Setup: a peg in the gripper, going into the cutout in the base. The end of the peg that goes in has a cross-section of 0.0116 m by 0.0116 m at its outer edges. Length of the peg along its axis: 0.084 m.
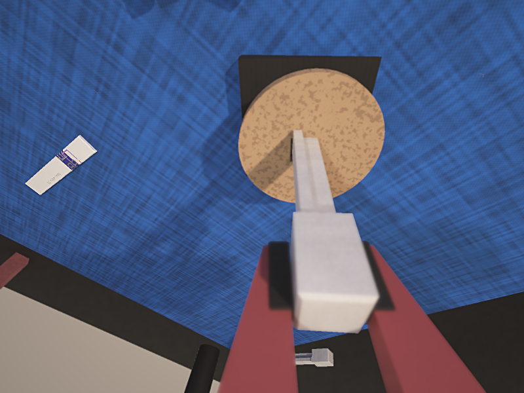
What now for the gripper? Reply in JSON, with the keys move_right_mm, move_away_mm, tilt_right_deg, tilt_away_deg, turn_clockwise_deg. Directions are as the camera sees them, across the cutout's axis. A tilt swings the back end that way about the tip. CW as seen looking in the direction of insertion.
{"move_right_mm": -1.5, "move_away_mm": 5.7, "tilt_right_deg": 3, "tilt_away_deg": 1, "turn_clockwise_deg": 0}
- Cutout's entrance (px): [304, 150]
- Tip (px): [304, 140]
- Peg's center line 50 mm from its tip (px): [315, 211]
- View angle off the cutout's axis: 30 deg
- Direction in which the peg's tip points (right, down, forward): [0.07, -0.63, 0.77]
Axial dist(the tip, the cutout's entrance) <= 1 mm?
Yes
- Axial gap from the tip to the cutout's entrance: 0.4 mm
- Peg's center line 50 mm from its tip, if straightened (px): [323, 210]
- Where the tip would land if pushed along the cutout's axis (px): [304, 140]
